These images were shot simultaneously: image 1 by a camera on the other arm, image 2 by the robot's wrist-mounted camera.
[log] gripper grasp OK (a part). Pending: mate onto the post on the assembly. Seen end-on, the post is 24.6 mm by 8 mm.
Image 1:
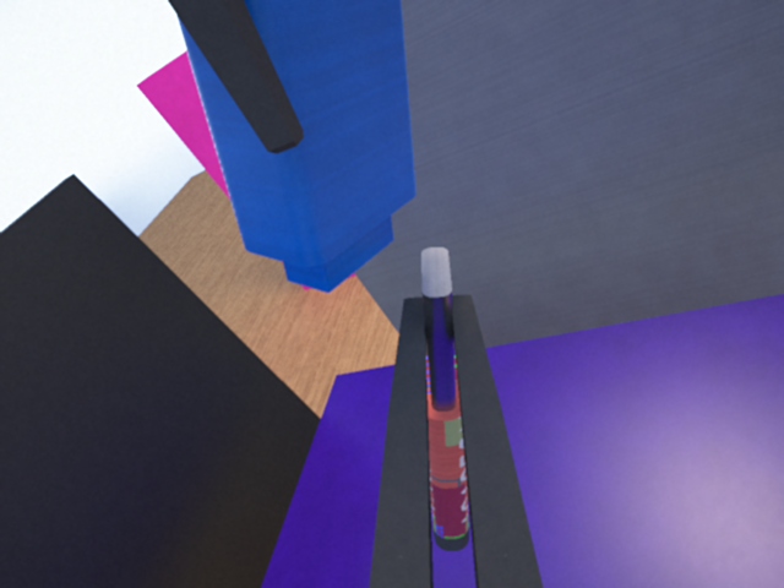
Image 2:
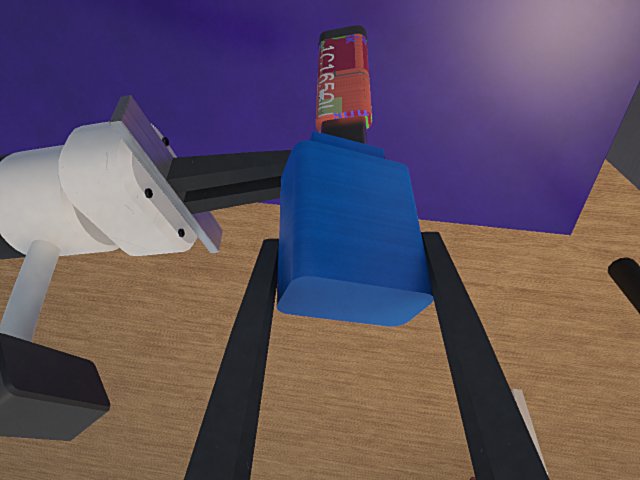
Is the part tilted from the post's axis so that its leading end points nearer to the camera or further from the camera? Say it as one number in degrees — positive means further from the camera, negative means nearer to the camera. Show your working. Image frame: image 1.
If it were straight, the part would be seen about 58° from end-on
It's seen about 61° from end-on
Its tail end leans 61 - 58 = 3° further from the camera, so its leading end points nearer to the camera
So: -3

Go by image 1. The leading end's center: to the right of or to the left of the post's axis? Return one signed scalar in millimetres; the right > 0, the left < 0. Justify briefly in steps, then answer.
Leading end at (343, 259), post at (435, 270)
Gap along the axis ≈ 3.7 mm
Pushed straight on, it lands at (344, 269)
Its miss has a component of 90.0 px to the left
Scale that way ≈ 3.47 px/mm
Offset = 90.0 / 3.47 = 25.9 mm
So: -25.9

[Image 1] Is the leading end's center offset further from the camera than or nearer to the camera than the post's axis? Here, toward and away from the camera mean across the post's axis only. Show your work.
Image 1: leading end at (343, 259), post at (435, 270)
Image 2: leading end at (342, 152), post at (344, 187)
Let g be the gap along the axis, d the offset away from image 1's camera, and s the offset to the right in image 1
s ≈ -25.9 mm
In image 1 it looks 4.9 mm out along the axis: 0.82 g + 0.56 d + 0.06 s = 4.9
In image 2 it looks -0.6 mm across the axis (right is positive): 0.97 d + 0.25 s = -0.6
Solving: g = 3.7 mm, d = 6.1 mm
So: Further

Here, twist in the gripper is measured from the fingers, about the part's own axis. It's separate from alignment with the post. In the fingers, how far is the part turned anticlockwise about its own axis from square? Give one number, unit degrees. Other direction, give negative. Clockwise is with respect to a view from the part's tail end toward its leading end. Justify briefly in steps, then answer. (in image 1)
Across its leading end, its midline runs from (322, 254) to (364, 265)
Square in the fingers, that would run from (317, 259) to (369, 259)
So it's rolled about 24° clockwise
So: -24

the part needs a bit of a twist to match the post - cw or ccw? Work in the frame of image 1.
ccw
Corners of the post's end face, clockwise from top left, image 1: (421, 248), (447, 246), (452, 295), (422, 297)
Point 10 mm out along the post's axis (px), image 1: (434, 240)
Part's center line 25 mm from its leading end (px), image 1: (328, 177)
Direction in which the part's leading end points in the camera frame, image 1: [0.10, 0.82, 0.56]
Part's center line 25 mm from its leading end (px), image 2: (346, 197)
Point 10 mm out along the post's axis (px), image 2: (344, 203)
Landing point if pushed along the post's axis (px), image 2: (342, 146)
